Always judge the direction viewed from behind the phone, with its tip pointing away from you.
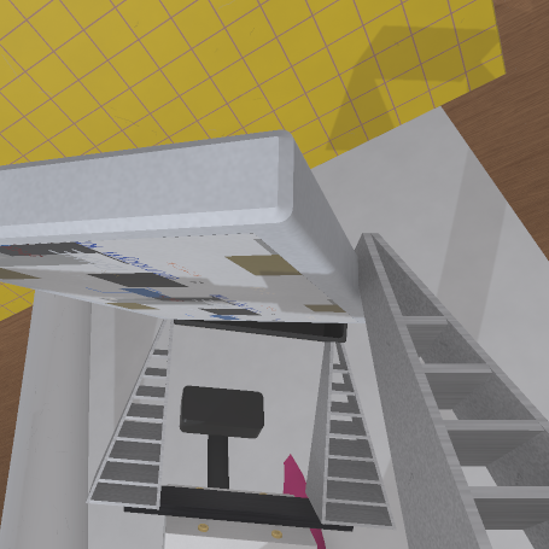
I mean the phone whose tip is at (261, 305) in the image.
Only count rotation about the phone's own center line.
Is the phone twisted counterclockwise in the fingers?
No
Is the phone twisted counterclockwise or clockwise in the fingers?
Clockwise
